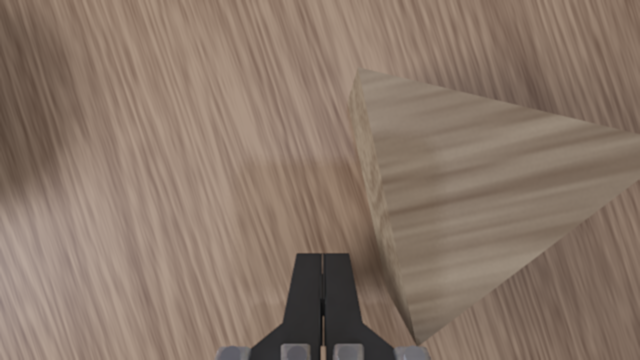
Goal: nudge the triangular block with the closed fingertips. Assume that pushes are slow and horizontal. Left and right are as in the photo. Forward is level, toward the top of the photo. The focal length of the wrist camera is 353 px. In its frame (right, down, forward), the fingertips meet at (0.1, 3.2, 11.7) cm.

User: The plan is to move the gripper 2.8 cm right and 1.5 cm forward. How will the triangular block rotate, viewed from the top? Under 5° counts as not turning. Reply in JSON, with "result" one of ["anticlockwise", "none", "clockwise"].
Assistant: {"result": "anticlockwise"}

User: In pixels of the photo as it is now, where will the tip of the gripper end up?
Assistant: (406, 234)

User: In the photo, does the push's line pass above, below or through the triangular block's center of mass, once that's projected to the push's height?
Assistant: Below it
